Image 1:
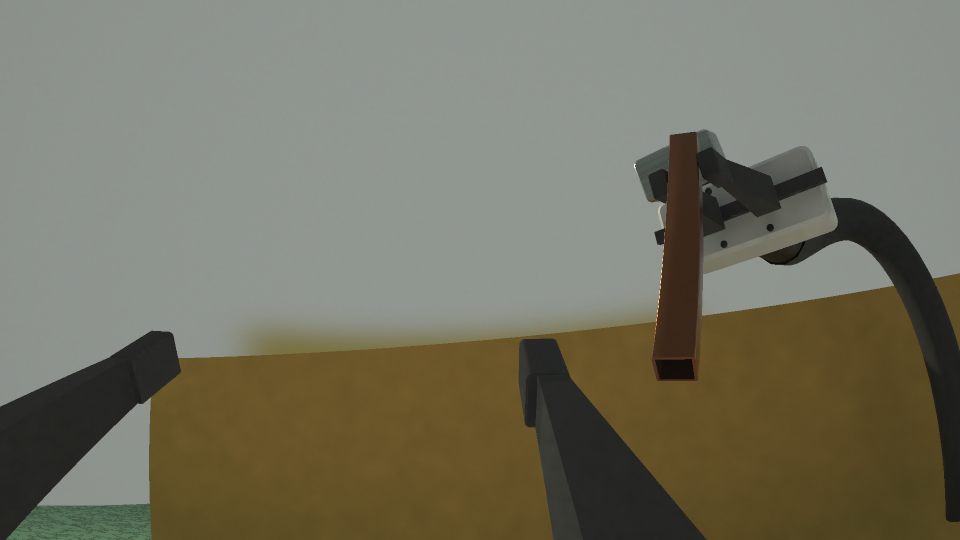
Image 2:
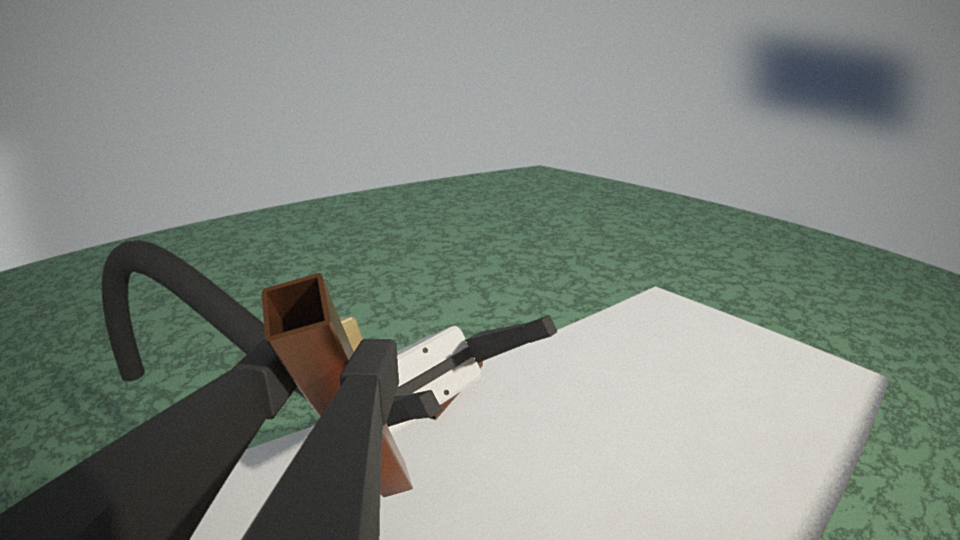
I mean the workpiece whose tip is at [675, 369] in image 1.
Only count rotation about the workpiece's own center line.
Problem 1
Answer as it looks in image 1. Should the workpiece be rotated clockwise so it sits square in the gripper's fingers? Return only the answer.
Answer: no
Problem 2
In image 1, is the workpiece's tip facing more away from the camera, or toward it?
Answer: toward
